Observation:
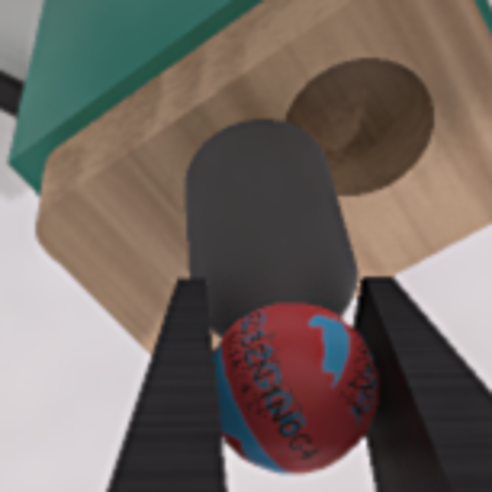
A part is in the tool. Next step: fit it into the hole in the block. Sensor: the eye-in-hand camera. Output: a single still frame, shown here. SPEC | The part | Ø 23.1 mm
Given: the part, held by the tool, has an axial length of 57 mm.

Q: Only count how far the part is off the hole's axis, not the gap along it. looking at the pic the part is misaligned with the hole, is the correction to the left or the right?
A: to the right
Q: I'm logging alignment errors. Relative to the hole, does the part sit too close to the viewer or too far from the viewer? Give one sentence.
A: It sits too far from the viewer.
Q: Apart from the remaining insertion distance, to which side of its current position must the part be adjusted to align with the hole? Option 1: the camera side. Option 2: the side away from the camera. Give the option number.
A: 1
